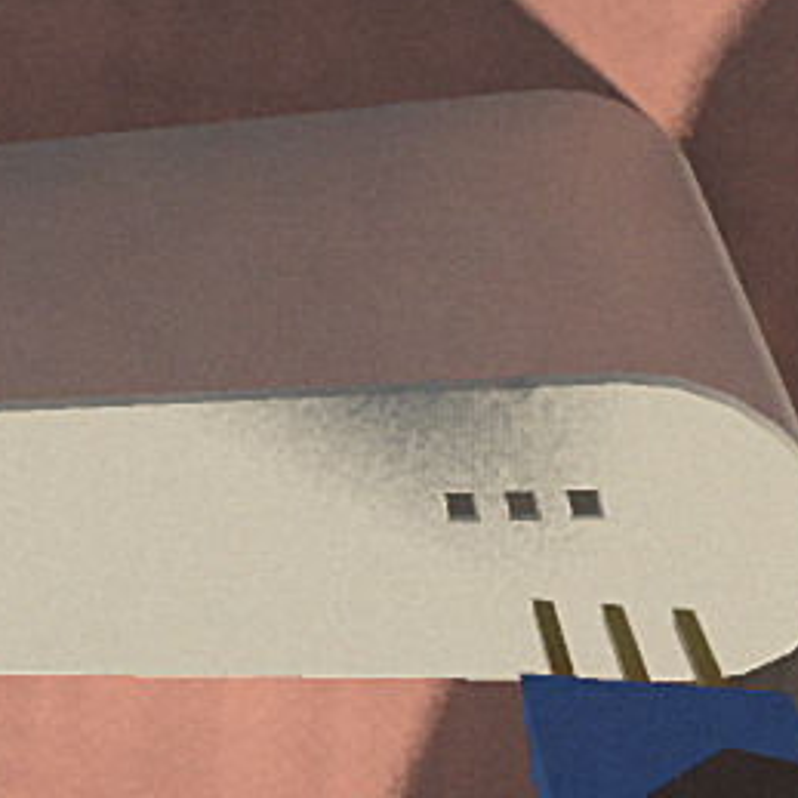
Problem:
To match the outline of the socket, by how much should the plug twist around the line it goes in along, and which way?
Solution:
Anticlockwise, 7°.
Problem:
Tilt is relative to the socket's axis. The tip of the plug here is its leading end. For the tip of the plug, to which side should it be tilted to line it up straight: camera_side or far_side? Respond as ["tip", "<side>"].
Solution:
["tip", "camera_side"]
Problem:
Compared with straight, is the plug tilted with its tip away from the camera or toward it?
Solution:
It's tilted with its tip away from the camera.
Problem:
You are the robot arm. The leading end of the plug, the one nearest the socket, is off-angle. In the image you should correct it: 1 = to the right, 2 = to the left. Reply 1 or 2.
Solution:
1
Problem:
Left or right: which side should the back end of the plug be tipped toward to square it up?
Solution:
Left
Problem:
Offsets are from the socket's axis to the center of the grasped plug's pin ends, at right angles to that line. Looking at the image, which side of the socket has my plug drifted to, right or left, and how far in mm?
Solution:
Right, 2.7 mm
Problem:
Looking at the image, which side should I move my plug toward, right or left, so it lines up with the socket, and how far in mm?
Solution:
Left, 2.7 mm
